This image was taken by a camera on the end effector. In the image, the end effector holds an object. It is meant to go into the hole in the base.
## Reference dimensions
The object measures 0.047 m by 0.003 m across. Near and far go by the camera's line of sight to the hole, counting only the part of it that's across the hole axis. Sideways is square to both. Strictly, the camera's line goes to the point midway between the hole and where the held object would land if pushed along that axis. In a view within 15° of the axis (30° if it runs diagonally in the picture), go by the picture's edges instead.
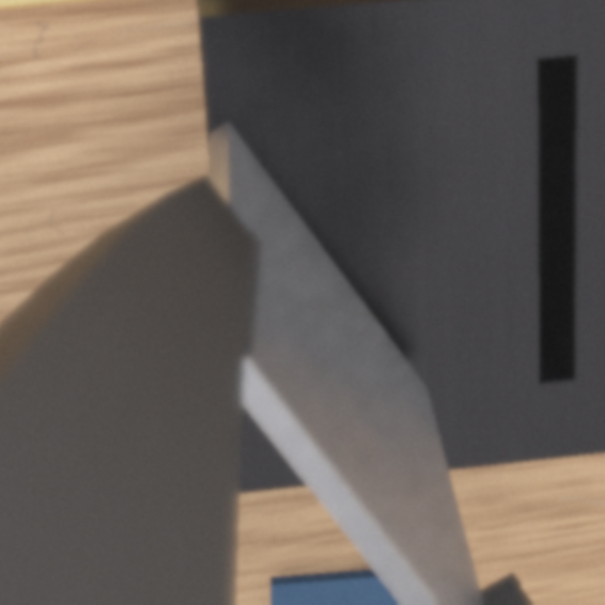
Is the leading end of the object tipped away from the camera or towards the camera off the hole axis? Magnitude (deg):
away, 5 deg
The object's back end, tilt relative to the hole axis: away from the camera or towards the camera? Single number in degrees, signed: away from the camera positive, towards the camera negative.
-5
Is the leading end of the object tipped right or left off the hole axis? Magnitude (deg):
right, 1 deg
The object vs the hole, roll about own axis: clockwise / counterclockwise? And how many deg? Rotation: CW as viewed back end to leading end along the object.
counterclockwise, 31 deg
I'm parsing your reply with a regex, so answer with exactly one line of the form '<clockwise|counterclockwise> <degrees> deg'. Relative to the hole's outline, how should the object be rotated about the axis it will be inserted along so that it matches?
clockwise 31 deg
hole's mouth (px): [557, 225]
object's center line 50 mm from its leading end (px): [352, 471]
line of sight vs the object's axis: 25 deg
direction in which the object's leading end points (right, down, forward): [-0.06, -0.22, 0.97]
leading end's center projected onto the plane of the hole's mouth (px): [318, 255]
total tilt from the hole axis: 5 deg
